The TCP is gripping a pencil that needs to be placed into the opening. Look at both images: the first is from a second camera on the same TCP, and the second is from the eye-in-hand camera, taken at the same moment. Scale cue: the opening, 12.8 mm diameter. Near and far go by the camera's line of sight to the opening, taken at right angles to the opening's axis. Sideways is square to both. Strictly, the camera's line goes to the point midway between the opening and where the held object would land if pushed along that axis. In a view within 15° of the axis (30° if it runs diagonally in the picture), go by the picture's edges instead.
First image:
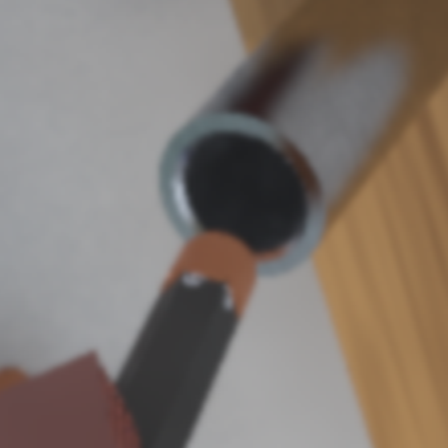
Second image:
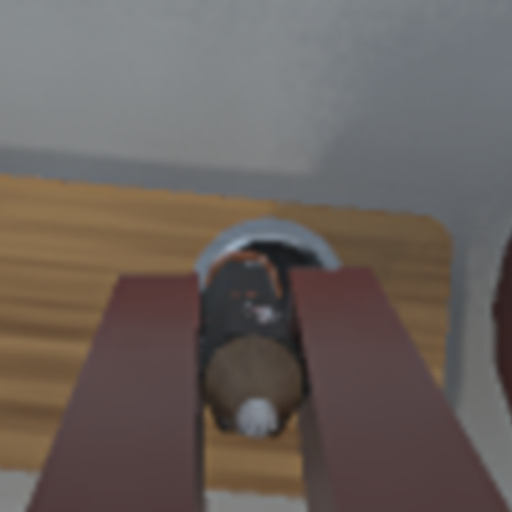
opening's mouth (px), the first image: [240, 197]
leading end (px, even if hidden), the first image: [218, 266]
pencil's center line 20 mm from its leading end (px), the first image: [171, 367]
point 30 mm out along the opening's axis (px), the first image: [98, 363]
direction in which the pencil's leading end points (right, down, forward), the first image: [0.24, -0.55, 0.80]
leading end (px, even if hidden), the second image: [241, 286]
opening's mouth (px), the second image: [268, 296]
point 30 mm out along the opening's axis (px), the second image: [273, 248]
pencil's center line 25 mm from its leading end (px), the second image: [244, 311]
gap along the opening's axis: 8 mm
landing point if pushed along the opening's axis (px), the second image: [241, 297]
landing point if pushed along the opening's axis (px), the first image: [253, 224]
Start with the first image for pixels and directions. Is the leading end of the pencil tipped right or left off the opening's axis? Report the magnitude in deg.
7° left
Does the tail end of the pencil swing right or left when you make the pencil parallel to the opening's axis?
left
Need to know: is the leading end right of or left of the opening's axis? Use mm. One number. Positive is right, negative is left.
3
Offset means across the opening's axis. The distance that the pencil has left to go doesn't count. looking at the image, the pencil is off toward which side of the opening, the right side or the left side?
the right side
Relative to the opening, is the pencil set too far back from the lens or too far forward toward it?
Too far back from the lens, 1 mm.
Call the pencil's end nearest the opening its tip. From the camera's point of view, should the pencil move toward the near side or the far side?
Toward the near side.
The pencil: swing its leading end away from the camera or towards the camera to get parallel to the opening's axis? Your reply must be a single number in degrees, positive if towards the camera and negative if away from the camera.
12
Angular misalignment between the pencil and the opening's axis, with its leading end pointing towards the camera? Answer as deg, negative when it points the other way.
-12
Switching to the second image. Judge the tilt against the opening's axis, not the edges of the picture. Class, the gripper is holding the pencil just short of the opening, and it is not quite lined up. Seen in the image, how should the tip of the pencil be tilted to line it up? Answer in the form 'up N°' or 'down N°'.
down 14°
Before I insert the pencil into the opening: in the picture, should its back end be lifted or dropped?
Lifted
